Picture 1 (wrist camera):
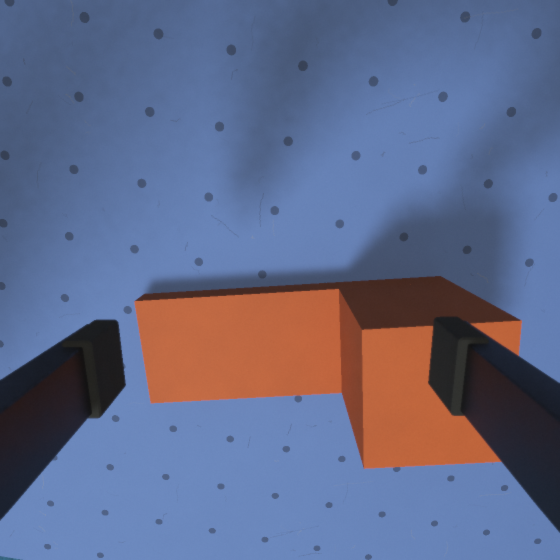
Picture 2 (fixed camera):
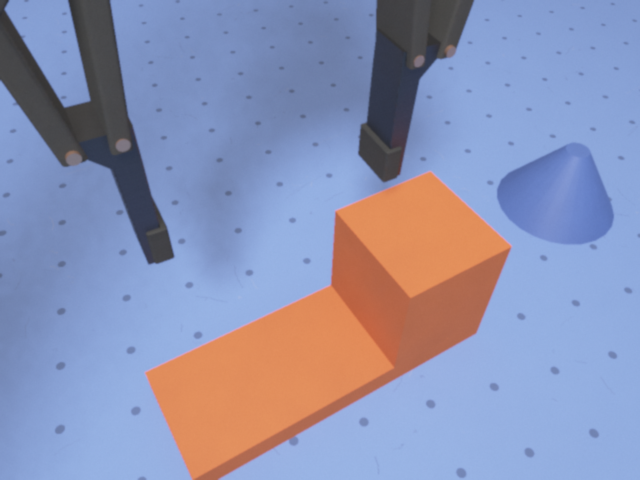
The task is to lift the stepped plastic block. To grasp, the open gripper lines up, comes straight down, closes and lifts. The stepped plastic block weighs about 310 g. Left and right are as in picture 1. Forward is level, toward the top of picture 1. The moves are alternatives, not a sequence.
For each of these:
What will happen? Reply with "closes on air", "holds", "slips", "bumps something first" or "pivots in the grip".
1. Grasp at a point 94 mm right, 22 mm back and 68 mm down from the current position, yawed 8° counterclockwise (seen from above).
bumps something first
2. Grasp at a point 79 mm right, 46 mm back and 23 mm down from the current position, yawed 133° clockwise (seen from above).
slips
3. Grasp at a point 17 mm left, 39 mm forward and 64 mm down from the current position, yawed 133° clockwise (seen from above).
closes on air
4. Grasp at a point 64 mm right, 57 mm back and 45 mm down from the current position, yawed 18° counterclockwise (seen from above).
holds
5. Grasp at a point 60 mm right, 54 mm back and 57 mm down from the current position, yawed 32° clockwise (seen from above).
slips
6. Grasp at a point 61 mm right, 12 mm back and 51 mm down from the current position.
holds
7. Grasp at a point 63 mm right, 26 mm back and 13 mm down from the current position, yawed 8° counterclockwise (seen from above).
closes on air
